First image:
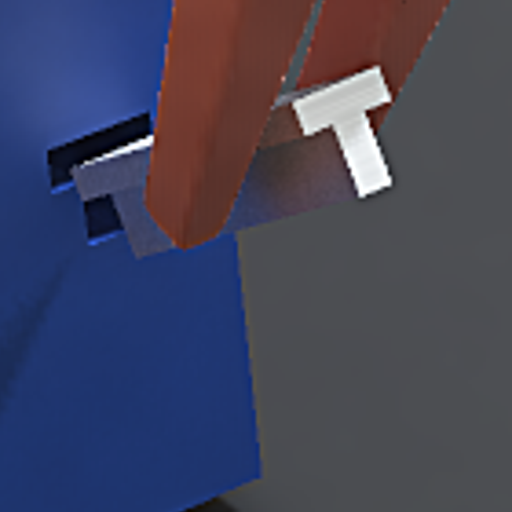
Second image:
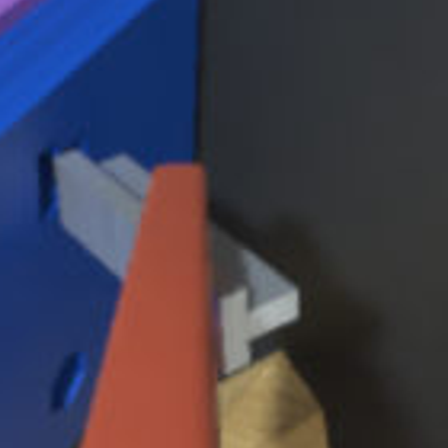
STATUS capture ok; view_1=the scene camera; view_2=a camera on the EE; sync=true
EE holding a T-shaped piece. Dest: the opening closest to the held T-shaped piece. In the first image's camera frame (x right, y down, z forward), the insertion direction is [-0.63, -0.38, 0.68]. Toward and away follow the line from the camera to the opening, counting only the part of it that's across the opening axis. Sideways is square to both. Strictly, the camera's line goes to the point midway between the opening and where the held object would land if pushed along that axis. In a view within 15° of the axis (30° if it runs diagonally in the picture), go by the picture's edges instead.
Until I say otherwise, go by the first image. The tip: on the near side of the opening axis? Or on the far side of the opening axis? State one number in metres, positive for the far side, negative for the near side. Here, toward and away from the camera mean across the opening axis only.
0.0001
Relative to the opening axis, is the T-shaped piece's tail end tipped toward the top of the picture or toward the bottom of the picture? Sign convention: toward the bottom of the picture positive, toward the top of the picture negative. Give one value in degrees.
-25
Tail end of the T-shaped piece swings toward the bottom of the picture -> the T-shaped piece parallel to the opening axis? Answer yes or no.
yes
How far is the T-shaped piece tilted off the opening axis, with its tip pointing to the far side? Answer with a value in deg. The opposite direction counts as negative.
17
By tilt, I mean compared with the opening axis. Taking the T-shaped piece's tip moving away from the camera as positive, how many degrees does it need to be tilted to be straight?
-17°
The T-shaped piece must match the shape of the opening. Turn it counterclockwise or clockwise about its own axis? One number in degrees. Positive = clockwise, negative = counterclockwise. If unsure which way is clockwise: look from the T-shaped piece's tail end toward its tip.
-1
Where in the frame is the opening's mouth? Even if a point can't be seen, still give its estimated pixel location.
(105, 184)
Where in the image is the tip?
(131, 202)
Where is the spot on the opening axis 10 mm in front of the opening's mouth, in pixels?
(181, 234)
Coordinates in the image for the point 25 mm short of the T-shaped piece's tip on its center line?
(326, 145)
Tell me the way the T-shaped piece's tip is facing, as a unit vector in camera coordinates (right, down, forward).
[-0.63, 0.13, 0.77]
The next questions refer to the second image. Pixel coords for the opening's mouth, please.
(62, 168)
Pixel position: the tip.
(92, 179)
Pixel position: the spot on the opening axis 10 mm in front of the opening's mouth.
(149, 199)
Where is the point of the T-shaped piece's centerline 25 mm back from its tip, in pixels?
(237, 300)
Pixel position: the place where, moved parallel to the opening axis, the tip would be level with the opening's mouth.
(62, 168)
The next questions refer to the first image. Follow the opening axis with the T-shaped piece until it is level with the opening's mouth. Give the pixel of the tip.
(105, 185)
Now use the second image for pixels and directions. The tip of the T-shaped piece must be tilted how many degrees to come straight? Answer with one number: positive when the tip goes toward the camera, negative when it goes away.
+27°
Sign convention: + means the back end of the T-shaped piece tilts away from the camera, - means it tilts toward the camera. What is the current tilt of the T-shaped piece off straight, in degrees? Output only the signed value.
-27
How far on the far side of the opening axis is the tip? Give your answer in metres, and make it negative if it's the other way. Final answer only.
0.0001
